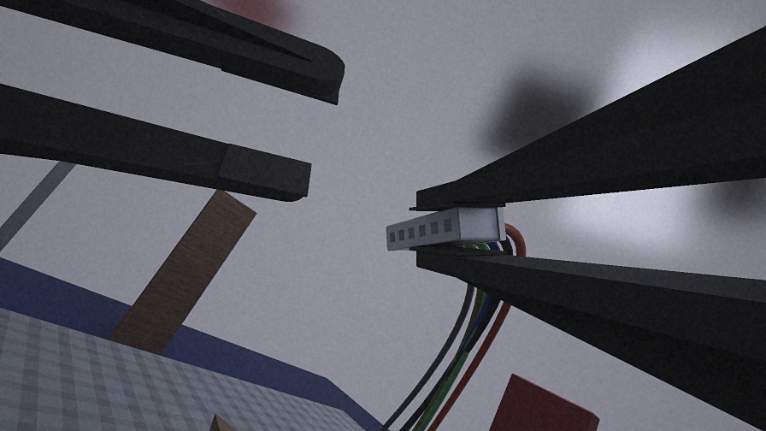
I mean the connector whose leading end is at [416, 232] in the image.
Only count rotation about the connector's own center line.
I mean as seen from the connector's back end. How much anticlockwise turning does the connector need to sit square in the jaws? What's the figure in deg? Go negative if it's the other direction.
7

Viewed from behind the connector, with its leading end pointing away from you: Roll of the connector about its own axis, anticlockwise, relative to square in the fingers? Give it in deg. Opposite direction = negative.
-7

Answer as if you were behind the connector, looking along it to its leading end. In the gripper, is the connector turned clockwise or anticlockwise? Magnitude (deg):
7° clockwise
